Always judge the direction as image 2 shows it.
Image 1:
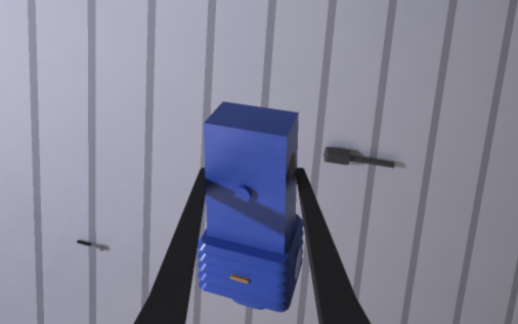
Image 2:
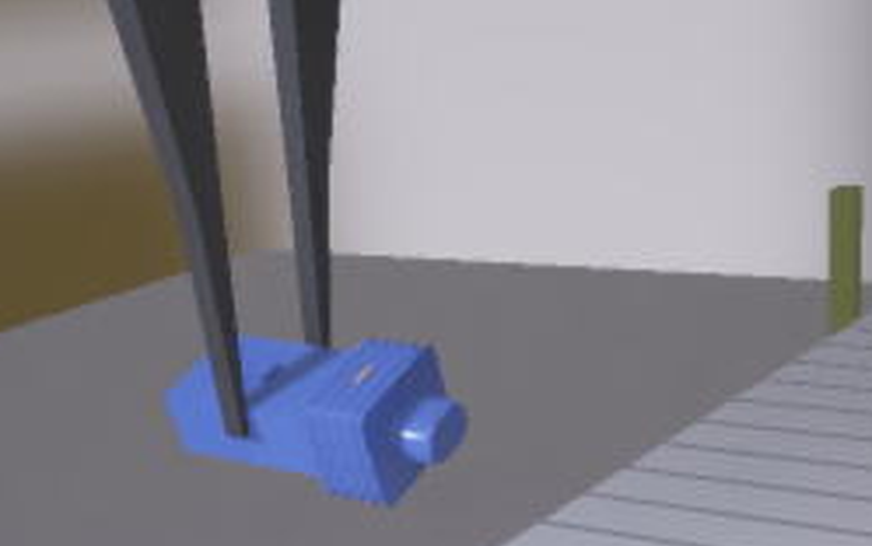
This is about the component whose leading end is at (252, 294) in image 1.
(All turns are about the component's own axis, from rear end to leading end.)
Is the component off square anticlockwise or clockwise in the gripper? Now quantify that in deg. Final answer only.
18° anticlockwise

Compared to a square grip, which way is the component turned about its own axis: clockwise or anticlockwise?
anticlockwise

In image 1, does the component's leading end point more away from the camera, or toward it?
away
